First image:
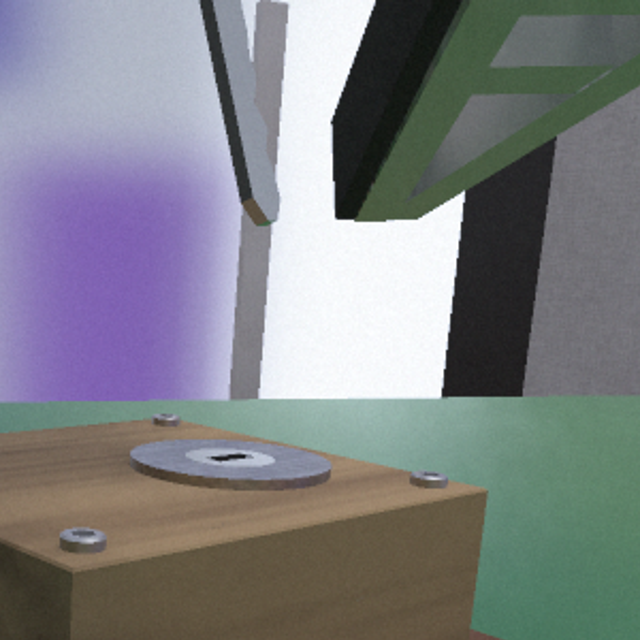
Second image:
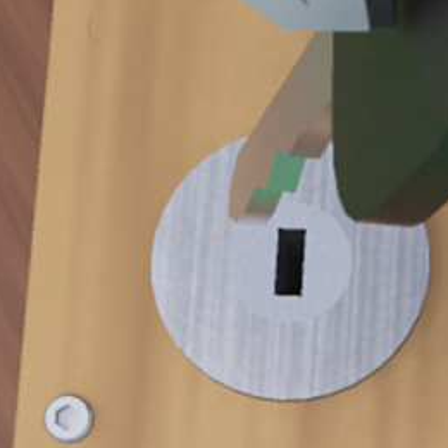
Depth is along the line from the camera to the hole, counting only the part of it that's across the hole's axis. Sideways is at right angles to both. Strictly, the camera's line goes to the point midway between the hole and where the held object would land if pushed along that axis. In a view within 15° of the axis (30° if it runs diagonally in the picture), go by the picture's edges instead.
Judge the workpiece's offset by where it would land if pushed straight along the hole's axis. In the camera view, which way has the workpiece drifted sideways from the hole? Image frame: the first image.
To the right
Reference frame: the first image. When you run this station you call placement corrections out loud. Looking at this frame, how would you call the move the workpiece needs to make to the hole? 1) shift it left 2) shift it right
1
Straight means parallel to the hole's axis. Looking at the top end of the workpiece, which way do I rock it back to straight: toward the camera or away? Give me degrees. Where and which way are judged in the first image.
Toward the camera, 13°
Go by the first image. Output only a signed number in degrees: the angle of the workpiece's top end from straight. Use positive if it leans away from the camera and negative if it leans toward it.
13
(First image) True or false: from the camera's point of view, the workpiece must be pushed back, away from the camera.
False
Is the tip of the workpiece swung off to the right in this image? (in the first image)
Yes.
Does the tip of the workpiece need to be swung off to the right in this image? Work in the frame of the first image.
No.
